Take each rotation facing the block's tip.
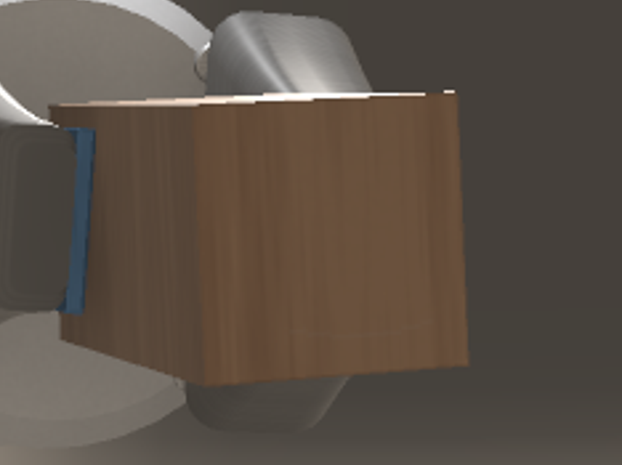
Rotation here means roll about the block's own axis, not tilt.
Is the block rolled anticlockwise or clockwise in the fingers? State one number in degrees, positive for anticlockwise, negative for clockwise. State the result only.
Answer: 7
